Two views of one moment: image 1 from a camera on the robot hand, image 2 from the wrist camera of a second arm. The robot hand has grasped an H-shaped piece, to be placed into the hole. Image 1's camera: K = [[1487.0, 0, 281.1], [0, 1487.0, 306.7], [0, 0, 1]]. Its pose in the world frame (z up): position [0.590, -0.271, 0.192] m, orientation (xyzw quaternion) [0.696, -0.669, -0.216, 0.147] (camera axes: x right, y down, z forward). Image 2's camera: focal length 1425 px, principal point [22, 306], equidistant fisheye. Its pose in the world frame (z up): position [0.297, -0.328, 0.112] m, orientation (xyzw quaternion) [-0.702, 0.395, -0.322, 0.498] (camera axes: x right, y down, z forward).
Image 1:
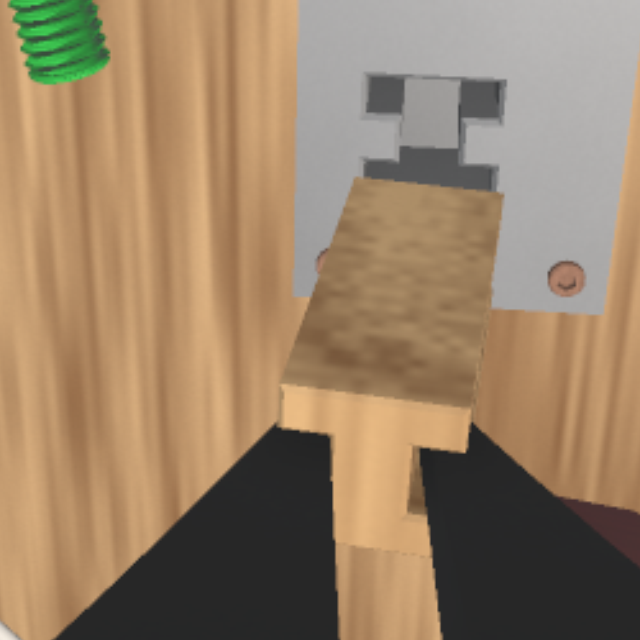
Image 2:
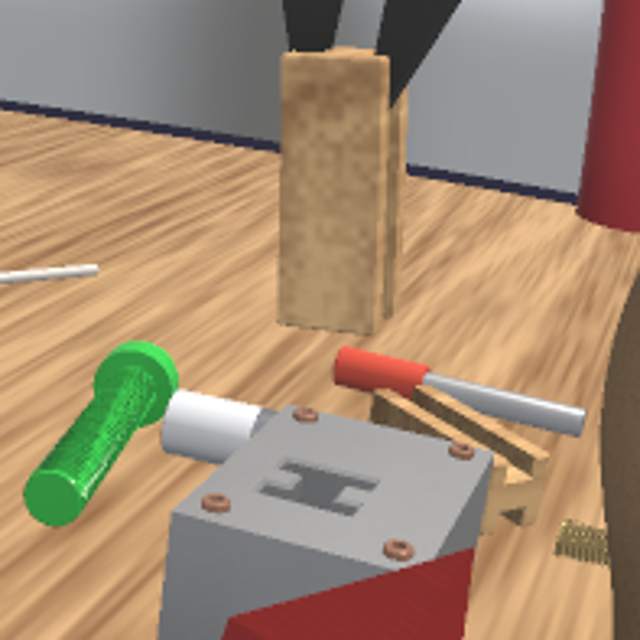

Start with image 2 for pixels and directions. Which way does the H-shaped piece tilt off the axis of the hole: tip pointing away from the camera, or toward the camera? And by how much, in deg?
1° toward

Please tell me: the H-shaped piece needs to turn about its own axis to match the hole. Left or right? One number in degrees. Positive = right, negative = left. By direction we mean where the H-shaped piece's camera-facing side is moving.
1

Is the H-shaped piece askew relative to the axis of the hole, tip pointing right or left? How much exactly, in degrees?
5° right

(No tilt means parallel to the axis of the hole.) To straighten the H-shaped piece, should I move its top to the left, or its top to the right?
Top to the right
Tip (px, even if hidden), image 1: [423, 249]
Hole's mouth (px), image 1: [429, 142]
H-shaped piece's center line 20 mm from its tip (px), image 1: [401, 340]
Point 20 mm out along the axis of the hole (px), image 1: [426, 211]
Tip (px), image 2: [339, 319]
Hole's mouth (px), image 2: [317, 485]
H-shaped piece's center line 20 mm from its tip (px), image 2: [343, 197]
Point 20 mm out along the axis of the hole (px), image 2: [333, 374]
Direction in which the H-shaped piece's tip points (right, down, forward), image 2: [0.02, 0.97, 0.26]
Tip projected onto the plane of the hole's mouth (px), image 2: [316, 485]
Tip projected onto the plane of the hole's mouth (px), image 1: [428, 142]
